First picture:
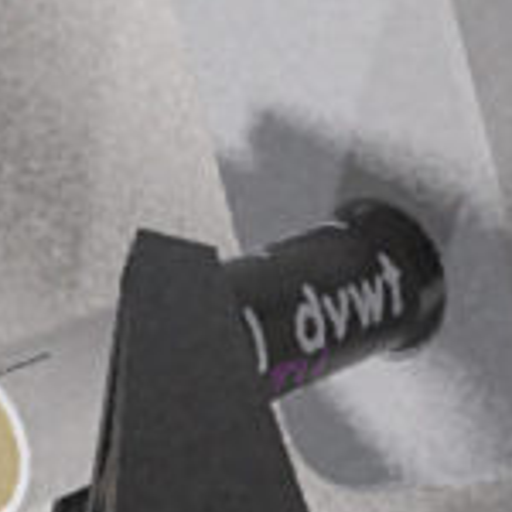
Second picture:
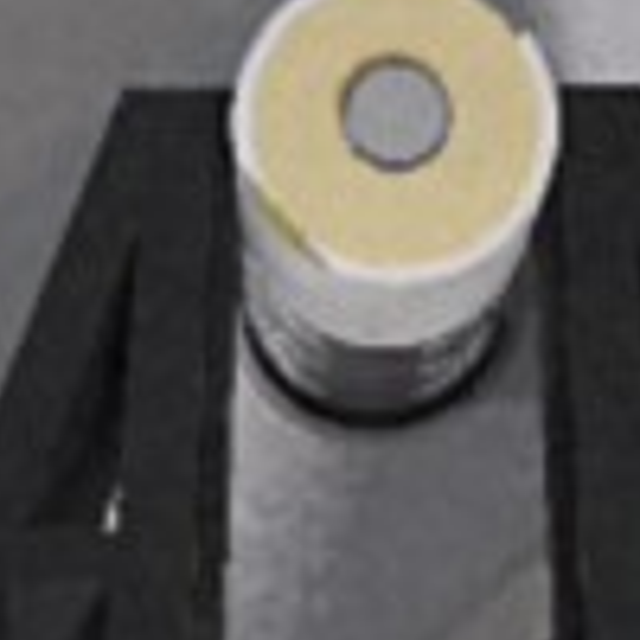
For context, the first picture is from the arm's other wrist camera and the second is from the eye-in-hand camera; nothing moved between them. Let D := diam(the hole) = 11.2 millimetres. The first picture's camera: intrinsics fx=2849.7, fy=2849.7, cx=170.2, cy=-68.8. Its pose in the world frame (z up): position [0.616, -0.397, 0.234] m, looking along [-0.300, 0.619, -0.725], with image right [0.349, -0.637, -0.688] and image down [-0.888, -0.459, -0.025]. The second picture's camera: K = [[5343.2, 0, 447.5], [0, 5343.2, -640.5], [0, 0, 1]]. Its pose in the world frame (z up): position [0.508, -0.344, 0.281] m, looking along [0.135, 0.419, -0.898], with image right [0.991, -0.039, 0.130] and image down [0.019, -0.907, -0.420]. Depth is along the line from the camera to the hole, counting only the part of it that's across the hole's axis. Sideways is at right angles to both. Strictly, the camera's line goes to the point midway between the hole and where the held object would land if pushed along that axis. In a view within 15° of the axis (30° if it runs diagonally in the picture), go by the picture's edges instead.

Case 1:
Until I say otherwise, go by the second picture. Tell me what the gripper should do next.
Tilt the held cell's back end 2.1 degrees up in the image, pivoting on its tip. Then guide it straight in.
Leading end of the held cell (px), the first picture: (365, 282)
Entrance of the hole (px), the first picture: (379, 279)
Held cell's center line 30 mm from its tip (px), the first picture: (105, 388)
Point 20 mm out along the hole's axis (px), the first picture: (205, 346)
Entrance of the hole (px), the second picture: (374, 291)
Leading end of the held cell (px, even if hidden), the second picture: (374, 280)
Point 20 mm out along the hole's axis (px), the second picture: (369, 208)
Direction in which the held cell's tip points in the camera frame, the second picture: [-0.03, 0.28, 0.96]
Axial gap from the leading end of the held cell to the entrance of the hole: 1.5 mm
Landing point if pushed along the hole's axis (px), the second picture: (374, 285)
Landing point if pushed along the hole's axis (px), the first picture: (377, 278)
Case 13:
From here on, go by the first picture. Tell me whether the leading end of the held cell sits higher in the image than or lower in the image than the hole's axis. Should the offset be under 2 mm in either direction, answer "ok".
ok
